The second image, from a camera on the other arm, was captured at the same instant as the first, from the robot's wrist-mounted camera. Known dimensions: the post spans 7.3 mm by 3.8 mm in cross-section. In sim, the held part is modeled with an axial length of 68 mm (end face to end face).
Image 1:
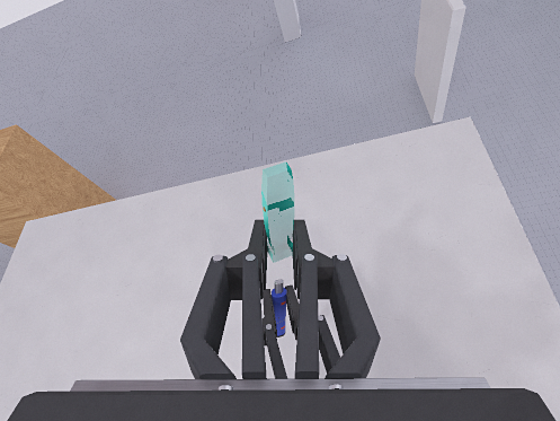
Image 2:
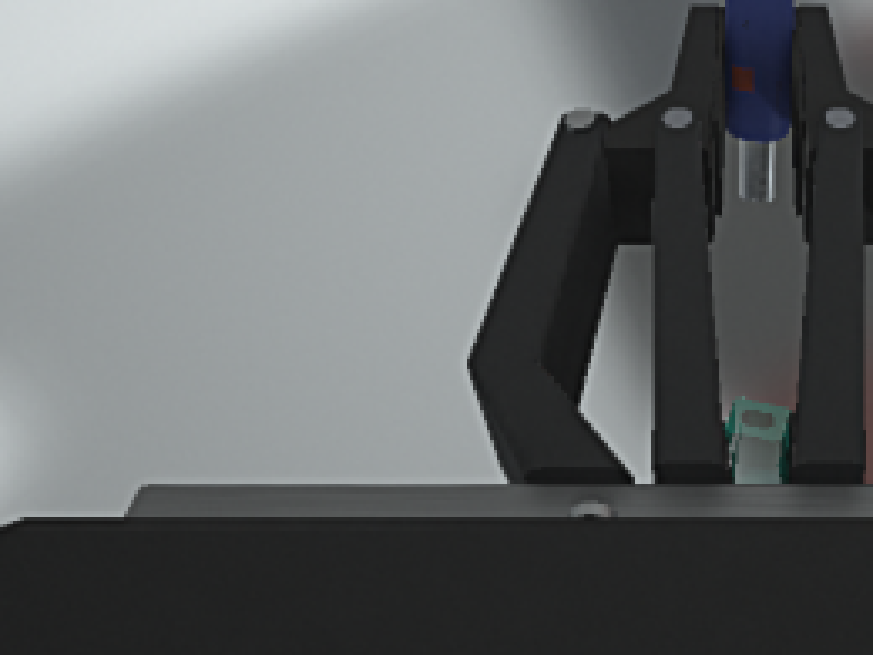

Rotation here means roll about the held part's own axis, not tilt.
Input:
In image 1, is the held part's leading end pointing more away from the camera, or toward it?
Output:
Away
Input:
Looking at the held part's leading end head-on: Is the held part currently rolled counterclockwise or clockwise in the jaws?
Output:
Clockwise
